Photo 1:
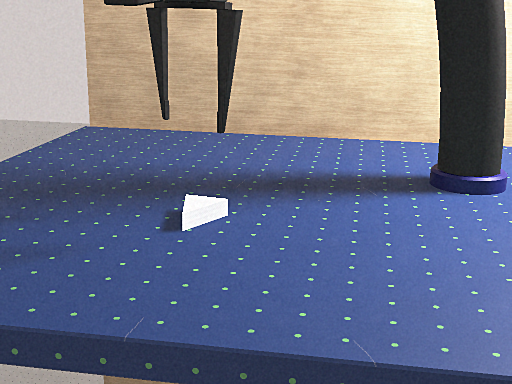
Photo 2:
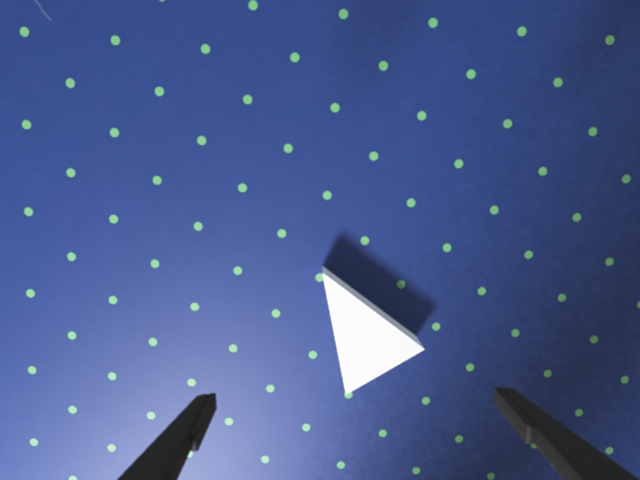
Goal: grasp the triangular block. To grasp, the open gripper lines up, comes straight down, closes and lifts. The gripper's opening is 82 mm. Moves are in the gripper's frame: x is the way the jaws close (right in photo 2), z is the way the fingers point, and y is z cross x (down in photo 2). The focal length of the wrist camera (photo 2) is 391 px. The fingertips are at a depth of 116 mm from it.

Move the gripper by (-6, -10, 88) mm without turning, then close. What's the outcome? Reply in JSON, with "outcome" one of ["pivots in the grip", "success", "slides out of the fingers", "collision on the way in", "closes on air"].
{"outcome": "success"}

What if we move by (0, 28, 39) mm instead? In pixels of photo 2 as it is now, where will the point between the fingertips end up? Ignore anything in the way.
(346, 409)

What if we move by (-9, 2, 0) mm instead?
(325, 405)
